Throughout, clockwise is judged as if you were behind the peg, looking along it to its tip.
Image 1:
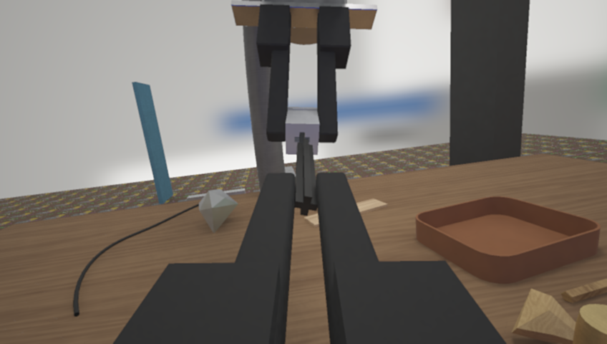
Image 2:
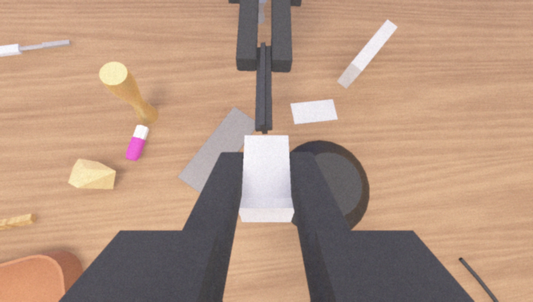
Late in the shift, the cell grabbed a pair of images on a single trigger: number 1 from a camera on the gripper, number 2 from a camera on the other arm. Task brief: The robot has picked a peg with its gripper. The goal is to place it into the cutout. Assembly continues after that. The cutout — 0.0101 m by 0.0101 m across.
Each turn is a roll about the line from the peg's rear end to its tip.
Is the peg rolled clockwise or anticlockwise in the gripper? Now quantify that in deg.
12° clockwise

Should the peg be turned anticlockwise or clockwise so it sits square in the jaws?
Anticlockwise
